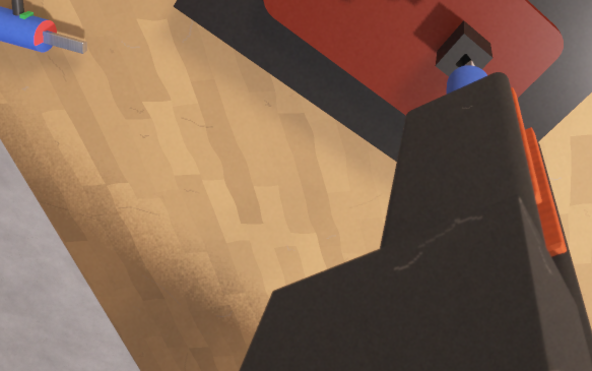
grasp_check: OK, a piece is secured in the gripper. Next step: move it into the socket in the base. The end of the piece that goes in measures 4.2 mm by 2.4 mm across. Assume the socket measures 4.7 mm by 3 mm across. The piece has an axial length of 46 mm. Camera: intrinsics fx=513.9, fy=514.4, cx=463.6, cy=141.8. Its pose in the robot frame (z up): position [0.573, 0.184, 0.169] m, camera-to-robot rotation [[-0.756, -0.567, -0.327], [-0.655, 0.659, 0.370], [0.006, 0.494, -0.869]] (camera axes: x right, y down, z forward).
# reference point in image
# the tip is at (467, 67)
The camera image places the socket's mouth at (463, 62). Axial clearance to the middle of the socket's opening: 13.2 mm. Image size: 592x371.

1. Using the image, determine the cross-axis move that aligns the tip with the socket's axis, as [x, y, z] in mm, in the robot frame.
[-1.5, 3.2, 0.0]
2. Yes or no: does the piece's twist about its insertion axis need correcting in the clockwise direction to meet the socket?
No
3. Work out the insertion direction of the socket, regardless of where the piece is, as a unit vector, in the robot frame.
[0.00, 0.00, -1.00]
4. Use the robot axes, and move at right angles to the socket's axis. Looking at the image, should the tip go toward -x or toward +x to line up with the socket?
-x
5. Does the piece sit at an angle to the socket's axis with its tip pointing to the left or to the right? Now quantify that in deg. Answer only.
0°
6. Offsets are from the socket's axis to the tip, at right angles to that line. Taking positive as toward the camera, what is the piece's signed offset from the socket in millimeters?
+3 mm
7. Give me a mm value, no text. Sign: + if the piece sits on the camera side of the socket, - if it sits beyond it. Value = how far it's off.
3
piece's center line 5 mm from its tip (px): (468, 75)
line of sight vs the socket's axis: 21°
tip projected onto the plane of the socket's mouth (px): (467, 50)
